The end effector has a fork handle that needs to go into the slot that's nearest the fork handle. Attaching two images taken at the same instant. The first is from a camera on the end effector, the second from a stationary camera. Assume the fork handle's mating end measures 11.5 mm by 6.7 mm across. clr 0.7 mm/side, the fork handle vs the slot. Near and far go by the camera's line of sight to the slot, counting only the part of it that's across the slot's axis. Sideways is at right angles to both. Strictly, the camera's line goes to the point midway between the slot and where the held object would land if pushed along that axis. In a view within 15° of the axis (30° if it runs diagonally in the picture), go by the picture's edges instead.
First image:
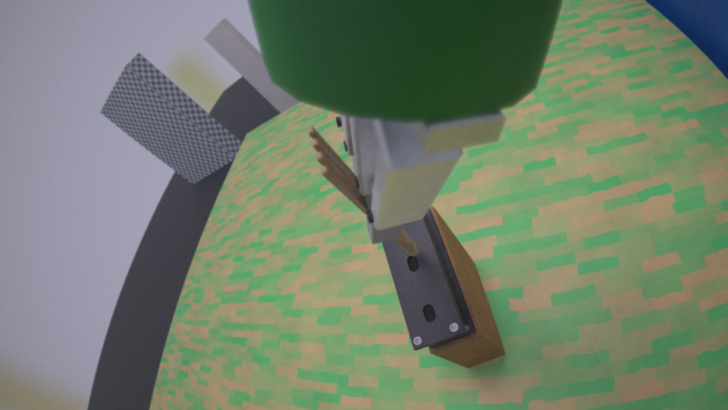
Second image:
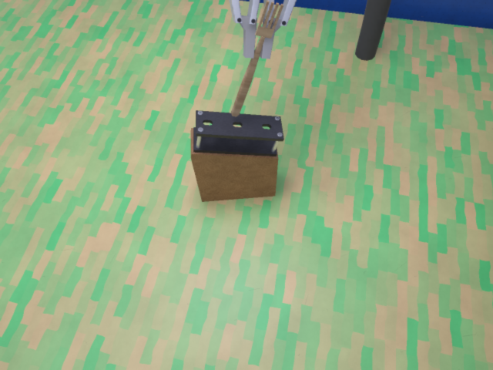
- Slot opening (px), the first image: [413, 263]
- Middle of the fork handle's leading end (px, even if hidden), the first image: [413, 249]
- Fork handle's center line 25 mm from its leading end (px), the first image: [406, 242]
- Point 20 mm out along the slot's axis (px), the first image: [401, 257]
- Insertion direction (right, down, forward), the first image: [0.52, 0.34, 0.78]
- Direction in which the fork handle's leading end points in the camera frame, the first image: [0.34, 0.31, 0.89]
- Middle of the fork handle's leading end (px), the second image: [234, 115]
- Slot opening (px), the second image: [237, 124]
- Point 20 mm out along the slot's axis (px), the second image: [240, 114]
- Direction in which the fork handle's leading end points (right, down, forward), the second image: [-0.29, 0.64, 0.71]
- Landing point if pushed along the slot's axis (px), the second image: [233, 120]
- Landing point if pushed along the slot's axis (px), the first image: [418, 252]
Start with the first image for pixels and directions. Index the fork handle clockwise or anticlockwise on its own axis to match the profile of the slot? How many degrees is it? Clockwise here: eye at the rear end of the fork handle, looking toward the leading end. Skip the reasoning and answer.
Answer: 2° clockwise
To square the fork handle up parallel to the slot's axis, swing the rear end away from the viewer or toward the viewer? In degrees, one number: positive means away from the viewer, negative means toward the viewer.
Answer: 11
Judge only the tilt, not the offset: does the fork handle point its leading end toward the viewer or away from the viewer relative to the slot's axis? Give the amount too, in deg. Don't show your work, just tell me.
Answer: 11° away
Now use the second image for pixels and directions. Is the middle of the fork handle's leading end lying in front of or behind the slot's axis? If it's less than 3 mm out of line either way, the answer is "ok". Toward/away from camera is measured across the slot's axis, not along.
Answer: Behind
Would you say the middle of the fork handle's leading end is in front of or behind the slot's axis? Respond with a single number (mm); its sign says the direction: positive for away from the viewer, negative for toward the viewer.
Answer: 4.9
